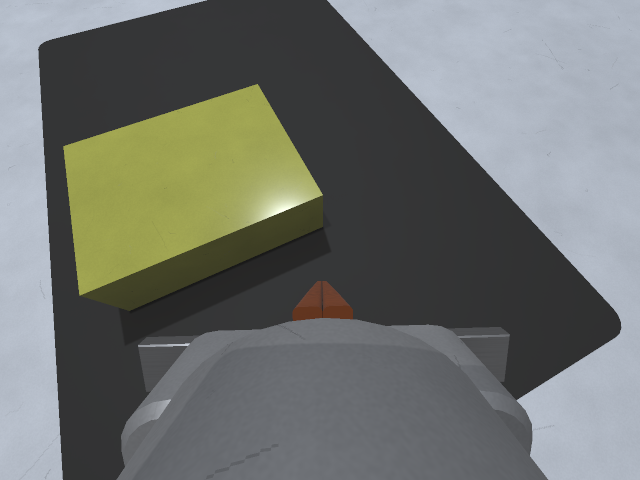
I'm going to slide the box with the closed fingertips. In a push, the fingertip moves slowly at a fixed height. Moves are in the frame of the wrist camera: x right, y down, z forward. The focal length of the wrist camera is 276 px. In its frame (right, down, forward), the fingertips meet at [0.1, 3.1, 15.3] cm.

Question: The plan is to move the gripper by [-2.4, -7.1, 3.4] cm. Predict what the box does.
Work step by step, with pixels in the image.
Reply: The push goes from [322, 296] to [285, 180].
In the image, it goes mostly up.
The center of mass is at [198, 188]. Projected to the push's height, it's at [205, 198].
The push's line passes right of the center of mass.
Pushing up, right of the center of mass, turns it counterclockwise.
Answer: It slides, and turns counterclockwise by about 25° (seen from above).

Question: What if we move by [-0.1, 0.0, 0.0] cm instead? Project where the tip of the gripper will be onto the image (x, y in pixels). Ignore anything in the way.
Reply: [319, 296]

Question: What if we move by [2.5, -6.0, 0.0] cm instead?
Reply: [367, 186]
